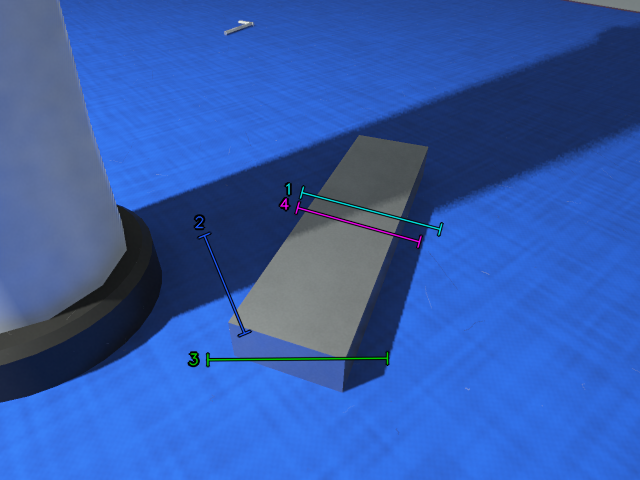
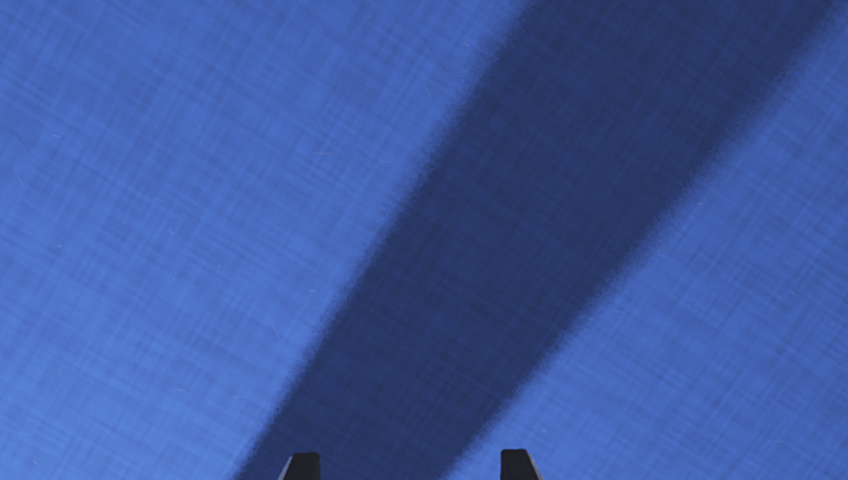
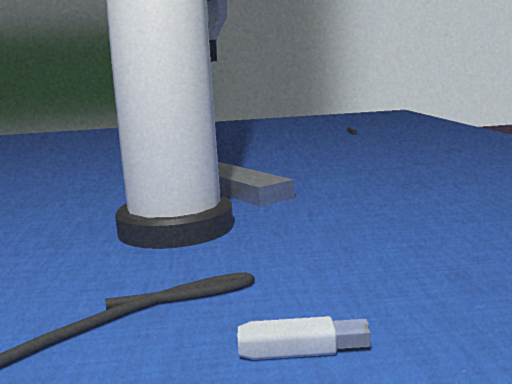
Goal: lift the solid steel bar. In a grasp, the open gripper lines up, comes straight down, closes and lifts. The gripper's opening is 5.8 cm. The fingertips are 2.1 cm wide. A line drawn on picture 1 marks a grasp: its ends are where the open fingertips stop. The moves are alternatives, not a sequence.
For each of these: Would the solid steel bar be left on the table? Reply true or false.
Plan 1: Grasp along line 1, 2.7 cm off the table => true
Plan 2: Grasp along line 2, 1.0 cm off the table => true
